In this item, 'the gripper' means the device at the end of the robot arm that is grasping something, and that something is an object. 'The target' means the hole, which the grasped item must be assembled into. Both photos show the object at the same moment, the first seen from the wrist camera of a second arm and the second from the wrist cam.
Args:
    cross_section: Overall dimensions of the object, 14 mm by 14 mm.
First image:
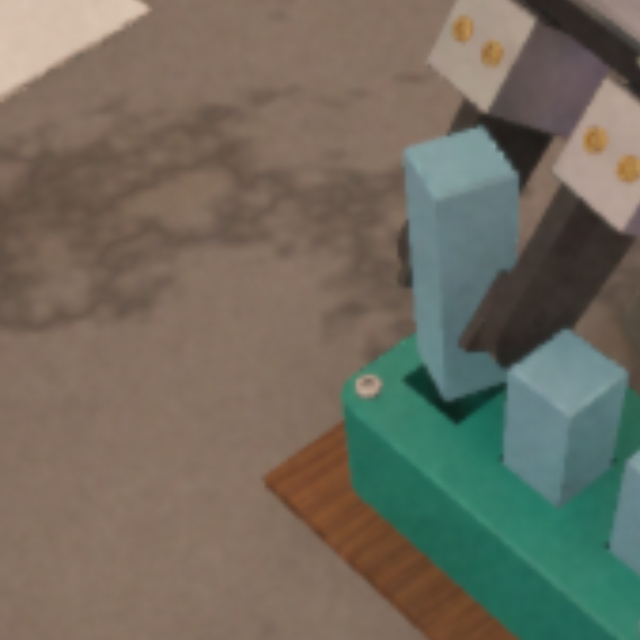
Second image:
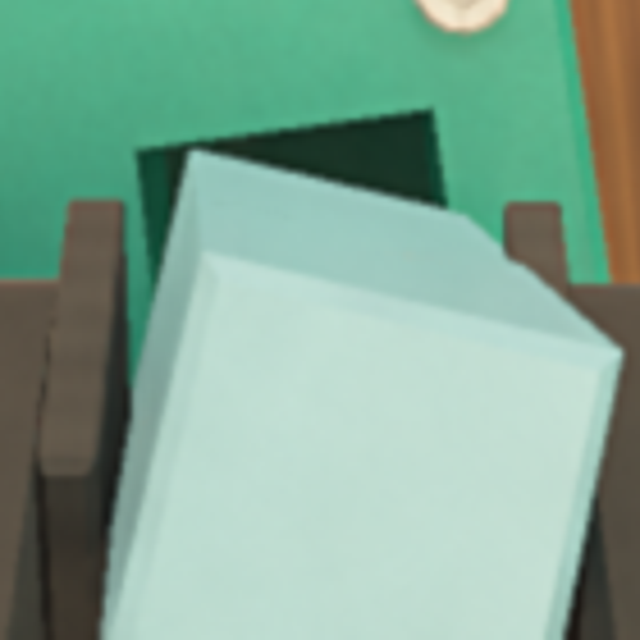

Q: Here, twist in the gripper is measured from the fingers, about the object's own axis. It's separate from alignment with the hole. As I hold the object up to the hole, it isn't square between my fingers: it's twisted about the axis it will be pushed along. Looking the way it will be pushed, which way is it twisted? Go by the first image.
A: Clockwise
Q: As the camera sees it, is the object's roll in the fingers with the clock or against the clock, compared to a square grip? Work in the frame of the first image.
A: with the clock
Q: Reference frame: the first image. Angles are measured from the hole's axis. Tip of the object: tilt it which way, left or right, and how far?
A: 2° to the left
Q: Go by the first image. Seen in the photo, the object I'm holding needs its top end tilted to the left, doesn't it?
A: No
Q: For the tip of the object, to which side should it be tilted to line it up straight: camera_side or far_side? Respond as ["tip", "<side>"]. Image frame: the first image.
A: ["tip", "far_side"]
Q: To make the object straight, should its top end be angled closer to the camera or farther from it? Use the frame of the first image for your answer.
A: It should be angled closer to the camera.
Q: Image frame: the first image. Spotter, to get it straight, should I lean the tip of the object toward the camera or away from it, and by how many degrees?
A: Away from the camera, 2°
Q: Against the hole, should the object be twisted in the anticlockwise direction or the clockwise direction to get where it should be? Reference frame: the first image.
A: anticlockwise
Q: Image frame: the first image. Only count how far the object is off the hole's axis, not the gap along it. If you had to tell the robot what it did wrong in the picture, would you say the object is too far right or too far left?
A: I'd say it's too far right.
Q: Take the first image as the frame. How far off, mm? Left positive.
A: -2 mm
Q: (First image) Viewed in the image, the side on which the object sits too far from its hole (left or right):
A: Right
